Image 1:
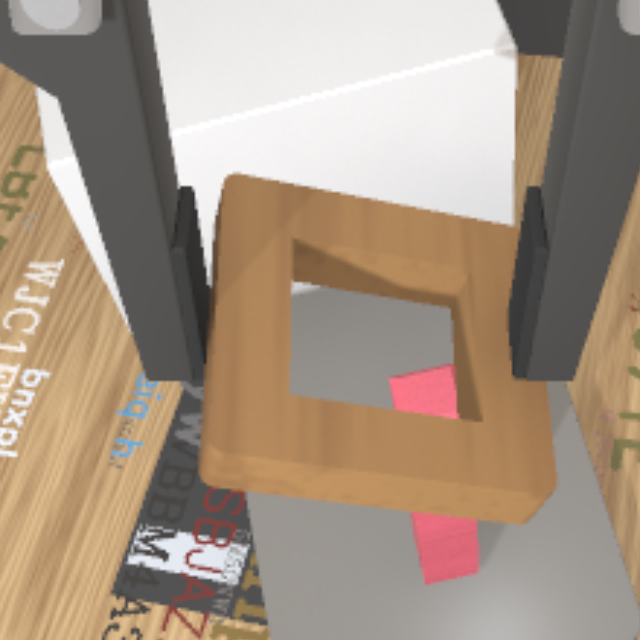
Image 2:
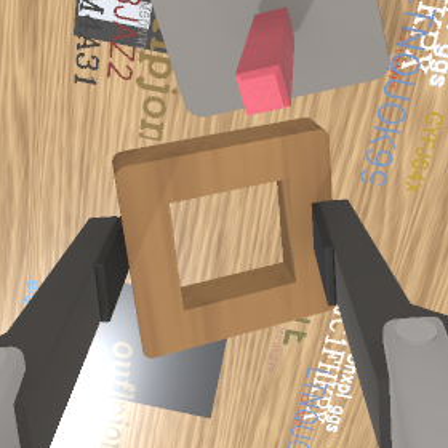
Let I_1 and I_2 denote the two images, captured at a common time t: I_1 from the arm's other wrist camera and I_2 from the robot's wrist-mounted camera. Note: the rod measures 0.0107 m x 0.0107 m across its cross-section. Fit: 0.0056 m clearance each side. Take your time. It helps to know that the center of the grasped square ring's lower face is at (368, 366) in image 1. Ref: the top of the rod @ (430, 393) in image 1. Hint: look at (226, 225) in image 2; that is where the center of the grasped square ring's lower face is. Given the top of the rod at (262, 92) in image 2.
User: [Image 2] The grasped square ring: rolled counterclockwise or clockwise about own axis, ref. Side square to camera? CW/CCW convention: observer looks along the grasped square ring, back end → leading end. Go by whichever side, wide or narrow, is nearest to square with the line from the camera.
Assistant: Clockwise
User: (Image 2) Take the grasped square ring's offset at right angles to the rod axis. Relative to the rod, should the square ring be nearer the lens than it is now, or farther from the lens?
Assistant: Nearer
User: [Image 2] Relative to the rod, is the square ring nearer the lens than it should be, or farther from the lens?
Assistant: Farther
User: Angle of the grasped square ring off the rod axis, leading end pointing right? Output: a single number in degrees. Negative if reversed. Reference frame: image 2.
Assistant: -20
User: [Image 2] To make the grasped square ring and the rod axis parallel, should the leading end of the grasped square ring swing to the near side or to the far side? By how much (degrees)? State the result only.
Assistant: Near side, 9°
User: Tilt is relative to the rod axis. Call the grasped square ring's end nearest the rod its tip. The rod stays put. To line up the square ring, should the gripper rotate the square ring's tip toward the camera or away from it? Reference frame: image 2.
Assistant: Rotate the tip 9° toward the camera.
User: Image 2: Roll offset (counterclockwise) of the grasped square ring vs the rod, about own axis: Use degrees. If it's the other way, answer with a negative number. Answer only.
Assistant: -11
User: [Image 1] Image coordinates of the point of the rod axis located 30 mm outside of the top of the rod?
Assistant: (417, 265)
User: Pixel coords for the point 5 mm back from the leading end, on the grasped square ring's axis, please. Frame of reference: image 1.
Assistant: (380, 340)
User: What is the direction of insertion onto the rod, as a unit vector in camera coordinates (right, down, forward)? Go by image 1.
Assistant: [0.11, 0.41, 0.91]
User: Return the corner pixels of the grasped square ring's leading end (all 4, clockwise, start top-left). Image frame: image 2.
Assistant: (110, 152), (313, 115), (323, 287), (139, 335)
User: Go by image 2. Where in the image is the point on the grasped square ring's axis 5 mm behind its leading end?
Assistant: (232, 238)
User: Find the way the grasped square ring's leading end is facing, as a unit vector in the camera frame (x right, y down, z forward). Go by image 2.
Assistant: [-0.28, -0.25, 0.93]
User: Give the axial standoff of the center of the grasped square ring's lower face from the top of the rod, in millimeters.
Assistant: 31.4 mm
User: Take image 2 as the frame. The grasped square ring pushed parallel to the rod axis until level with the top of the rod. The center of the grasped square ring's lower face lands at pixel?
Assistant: (241, 152)
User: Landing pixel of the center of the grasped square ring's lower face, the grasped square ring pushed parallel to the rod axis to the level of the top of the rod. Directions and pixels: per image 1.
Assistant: (390, 487)
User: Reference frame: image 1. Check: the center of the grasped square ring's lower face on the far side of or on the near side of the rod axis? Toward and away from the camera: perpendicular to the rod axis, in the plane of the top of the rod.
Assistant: Near side
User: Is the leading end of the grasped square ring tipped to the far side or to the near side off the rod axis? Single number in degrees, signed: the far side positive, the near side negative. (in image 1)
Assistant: -1
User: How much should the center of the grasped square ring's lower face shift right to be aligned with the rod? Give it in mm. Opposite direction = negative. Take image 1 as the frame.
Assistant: 7.6
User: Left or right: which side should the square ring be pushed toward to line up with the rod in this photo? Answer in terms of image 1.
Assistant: right
